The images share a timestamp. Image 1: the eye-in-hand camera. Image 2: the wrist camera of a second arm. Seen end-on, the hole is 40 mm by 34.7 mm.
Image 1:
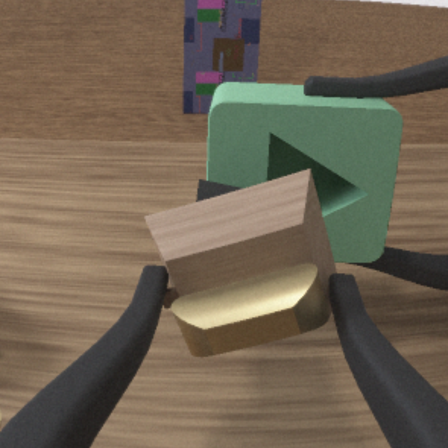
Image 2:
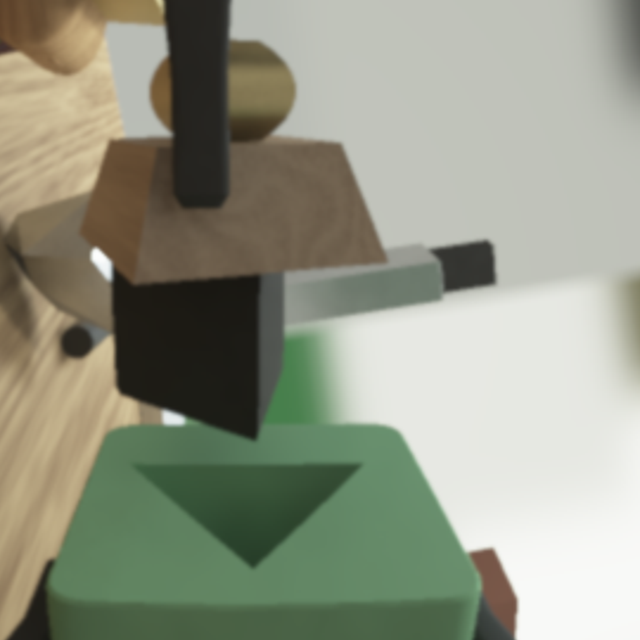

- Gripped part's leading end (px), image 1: [243, 215]
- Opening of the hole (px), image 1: [300, 192]
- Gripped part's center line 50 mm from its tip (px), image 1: [250, 305]
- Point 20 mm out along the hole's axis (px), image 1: [307, 218]
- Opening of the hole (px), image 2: [249, 493]
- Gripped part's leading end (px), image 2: [218, 402]
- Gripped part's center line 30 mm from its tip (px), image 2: [217, 230]
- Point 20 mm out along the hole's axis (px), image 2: [250, 370]
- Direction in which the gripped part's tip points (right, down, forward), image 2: [0.03, 0.97, 0.25]
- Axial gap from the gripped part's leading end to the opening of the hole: 8.7 mm
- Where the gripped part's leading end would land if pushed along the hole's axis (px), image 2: [218, 448]
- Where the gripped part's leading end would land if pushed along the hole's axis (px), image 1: [243, 204]
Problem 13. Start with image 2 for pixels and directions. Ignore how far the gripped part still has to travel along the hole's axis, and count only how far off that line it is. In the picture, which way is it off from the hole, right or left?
left
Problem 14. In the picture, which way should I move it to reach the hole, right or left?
right
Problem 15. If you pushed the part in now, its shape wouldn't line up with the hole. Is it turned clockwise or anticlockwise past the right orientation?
It's turned anticlockwise past it.
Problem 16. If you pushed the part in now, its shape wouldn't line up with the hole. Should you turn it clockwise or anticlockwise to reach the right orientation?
Turn it clockwise.
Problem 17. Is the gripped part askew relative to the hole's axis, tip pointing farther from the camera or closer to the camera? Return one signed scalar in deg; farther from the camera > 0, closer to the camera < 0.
+2
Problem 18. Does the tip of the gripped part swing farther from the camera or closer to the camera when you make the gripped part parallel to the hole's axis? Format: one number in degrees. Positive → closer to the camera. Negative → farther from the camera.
+2
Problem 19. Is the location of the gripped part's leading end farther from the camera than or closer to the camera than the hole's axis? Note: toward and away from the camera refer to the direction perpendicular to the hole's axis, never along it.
Farther
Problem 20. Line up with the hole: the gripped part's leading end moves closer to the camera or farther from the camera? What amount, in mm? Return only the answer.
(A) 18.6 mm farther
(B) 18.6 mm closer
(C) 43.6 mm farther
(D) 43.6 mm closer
B
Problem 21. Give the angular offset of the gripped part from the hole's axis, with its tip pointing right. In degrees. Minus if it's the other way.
0
